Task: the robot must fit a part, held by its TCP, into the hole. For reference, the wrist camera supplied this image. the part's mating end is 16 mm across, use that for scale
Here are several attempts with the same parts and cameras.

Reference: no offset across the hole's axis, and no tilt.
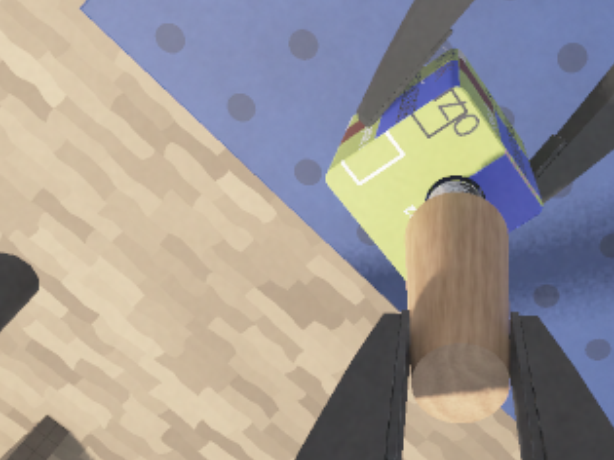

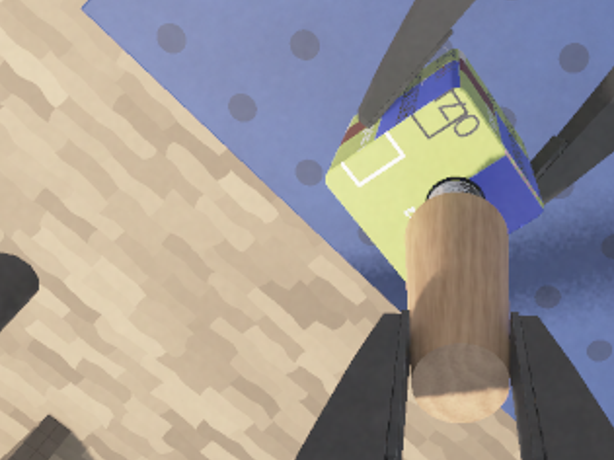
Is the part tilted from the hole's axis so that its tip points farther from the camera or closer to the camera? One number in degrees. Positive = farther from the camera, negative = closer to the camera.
0
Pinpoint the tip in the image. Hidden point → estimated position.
(455, 206)
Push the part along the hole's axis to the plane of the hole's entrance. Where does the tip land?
(455, 205)
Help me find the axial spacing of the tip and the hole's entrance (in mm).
0.7 mm

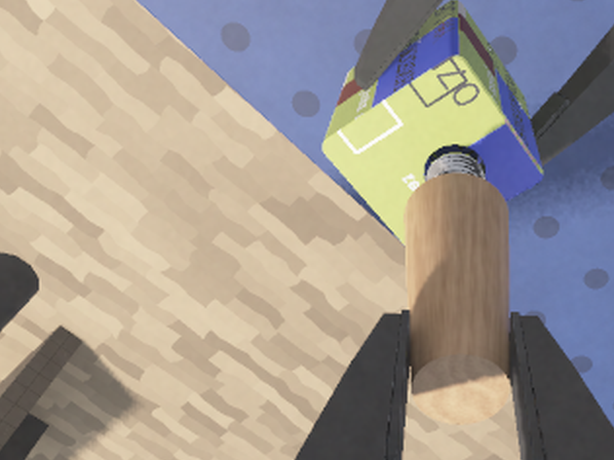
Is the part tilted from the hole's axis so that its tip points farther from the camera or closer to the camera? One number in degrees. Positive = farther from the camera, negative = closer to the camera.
0
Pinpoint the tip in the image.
(455, 178)
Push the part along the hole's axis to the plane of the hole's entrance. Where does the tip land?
(455, 173)
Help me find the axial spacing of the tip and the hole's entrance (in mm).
2.8 mm

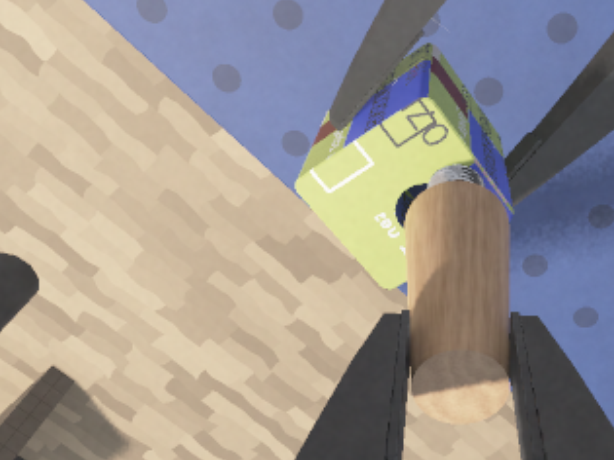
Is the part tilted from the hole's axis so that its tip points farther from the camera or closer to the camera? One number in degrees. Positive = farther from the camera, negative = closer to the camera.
0
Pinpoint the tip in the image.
(456, 189)
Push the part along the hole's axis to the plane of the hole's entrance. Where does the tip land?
(456, 189)
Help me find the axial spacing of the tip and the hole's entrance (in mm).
0.2 mm

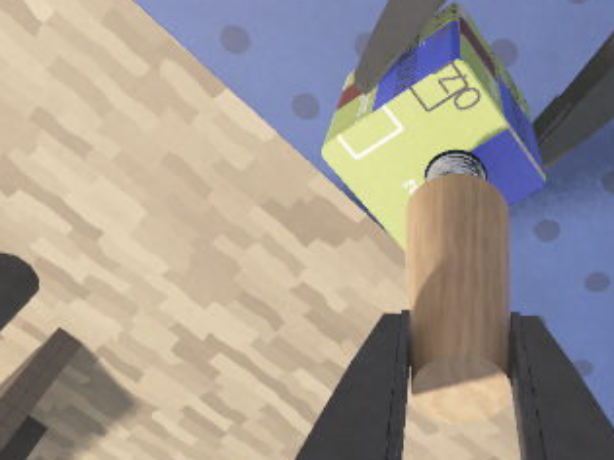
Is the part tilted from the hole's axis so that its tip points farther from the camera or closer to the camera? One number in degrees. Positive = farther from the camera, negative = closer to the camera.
0
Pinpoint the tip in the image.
(455, 178)
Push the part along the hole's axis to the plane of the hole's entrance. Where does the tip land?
(455, 178)
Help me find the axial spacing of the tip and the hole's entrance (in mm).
0.2 mm
